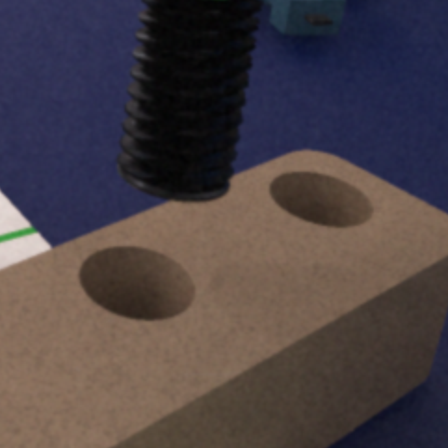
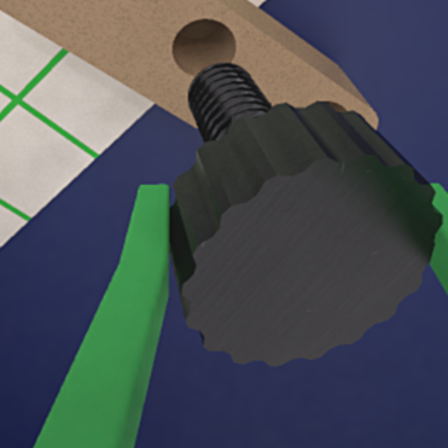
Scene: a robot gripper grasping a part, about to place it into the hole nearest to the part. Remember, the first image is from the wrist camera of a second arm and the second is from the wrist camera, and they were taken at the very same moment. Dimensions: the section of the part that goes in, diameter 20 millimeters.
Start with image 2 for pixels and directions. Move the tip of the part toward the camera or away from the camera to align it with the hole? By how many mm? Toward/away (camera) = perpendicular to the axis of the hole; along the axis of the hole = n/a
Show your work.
Image 2: tip at (220, 91), hole at (204, 48)
Image 1: tip at (172, 178), hole at (136, 281)
Let g be the gap along the axis, d the offset away from image 2's camera, and s the offset to the right in image 2
s ≈ 1.3 mm
In image 2 it looks 12.8 mm out along the axis: 0.44 g + 0.9 d - 0.01 s = 12.8
In image 1 it looks 17.8 mm out along the axis: 0.8 g + 0.1 d + 0.6 s = 17.8
Solving: g = 20.8 mm, d = 4.1 mm
So: toward, 4.1 mm
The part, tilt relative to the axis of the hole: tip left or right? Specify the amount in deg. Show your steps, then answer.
Tip at (220, 91)
50 mm back along its center line: (294, 226)
If it were straight, that would be at (257, 229)
The difference has a component of 36.7 px right
At about 5.32 px/mm, that's 36.7 / 5.32 = 6.9 mm
Its back end leans asin(6.9 / 50) = 8° that way, so its tip points left
So: left, 8 degrees
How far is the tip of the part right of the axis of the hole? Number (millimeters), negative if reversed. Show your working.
Tip at (220, 91), hole at (204, 48)
Gap along the axis ≈ 20.9 mm
Pushed straight in, it lands at (210, 58)
Its miss has a component of 4.0 px right
Scale that way ≈ 3.12 px/mm
Offset = 4.0 / 3.12 = 1.3 mm
So: 1.3
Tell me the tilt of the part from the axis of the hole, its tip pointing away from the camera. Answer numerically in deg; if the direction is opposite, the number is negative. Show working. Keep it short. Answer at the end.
If it were straight, the part would be seen about 32° from end-on
It's seen about 35° from end-on
Its back end leans 35 - 32 = 3° away from the camera, so its tip points toward the camera
So: -3
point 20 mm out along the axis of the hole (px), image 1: (149, 185)
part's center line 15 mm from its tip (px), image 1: (185, 96)
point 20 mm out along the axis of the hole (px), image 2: (212, 79)
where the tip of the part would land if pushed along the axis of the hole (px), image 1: (158, 278)
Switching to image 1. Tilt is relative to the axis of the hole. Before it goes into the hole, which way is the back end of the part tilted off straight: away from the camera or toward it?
The back end is tilted 8° away from the camera.
